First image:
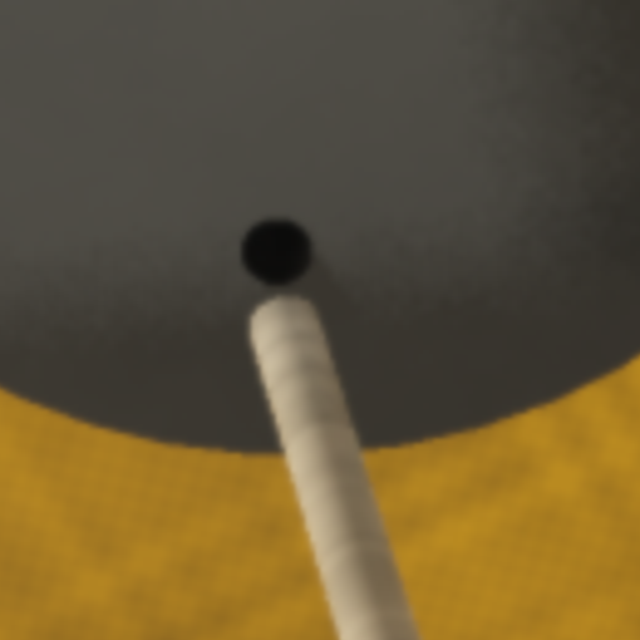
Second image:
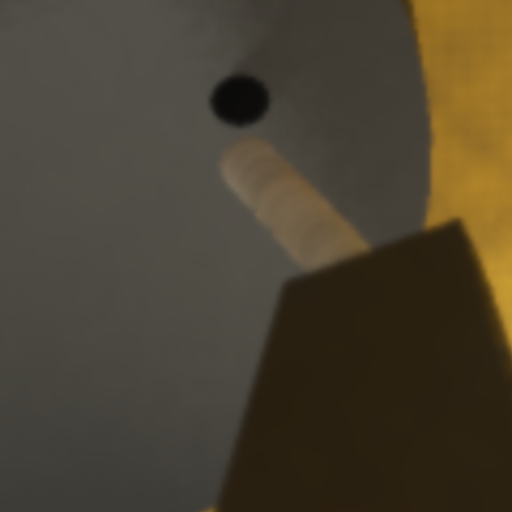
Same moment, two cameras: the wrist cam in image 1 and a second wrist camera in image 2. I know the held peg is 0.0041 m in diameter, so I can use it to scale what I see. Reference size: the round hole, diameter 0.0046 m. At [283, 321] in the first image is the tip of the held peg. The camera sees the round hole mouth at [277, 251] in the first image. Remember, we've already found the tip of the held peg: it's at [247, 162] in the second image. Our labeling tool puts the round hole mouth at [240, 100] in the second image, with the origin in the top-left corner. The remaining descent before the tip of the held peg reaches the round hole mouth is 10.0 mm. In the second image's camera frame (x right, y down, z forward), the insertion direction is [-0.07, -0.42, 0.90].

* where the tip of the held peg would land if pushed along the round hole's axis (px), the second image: [244, 96]
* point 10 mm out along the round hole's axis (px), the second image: [242, 166]

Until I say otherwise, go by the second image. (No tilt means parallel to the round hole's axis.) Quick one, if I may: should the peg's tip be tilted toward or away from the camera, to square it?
Toward

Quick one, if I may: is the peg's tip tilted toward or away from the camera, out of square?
Away
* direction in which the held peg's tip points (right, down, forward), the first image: [-0.24, -0.65, 0.72]

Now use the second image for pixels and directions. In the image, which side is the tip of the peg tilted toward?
Left

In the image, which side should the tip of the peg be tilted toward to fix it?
Right
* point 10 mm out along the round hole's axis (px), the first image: [279, 314]
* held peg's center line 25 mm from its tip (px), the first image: [372, 613]
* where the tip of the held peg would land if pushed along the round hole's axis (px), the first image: [280, 258]

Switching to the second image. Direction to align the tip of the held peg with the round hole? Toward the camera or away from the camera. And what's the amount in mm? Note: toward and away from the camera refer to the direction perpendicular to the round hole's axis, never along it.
away, 0.3 mm

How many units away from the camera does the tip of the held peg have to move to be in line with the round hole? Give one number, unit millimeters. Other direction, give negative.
0.3

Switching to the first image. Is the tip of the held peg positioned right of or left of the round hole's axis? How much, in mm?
right, 0.2 mm

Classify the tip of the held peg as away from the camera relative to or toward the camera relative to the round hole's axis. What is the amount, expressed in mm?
away, 0.5 mm

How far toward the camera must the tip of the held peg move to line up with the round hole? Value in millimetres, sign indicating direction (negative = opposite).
0.5
